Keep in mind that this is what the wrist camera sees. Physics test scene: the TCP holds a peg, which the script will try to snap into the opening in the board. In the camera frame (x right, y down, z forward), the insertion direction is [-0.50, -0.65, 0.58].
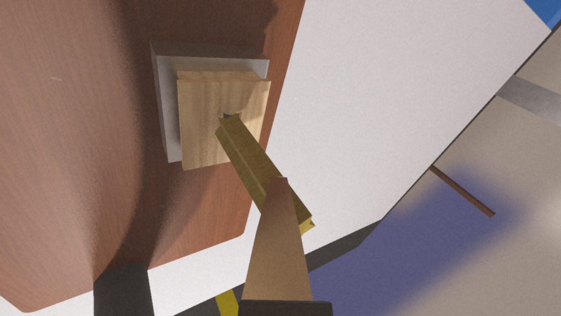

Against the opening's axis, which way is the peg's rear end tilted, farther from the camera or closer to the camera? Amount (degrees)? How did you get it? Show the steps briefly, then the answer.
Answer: If it were straight, the peg would be seen about 41° from end-on
It's seen about 38° from end-on
Its rear end leans 41 - 38 = 3° closer to the camera, so its leading end points farther from the camera
Answer: 3° closer
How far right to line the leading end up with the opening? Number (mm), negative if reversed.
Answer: 3.3
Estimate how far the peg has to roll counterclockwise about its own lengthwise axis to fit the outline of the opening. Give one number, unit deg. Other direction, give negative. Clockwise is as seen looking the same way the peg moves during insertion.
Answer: -10
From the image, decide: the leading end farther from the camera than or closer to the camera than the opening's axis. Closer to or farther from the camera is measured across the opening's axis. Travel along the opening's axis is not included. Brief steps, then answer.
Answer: Leading end at (228, 125), opening at (232, 123)
Gap along the axis ≈ 6.6 mm
Pushed straight in, it lands at (225, 120)
Its miss has a component of 6.2 px closer to the camera
Scale that way ≈ 1.0 px/mm
Offset = 6.2 / 1.0 = 6.2 mm
Answer: Closer
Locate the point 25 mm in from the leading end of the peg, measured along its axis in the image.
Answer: (241, 144)
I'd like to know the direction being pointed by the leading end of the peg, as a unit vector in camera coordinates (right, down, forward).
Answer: [-0.50, -0.61, 0.61]
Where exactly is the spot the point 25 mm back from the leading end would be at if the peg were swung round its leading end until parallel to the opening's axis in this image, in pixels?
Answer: (241, 146)
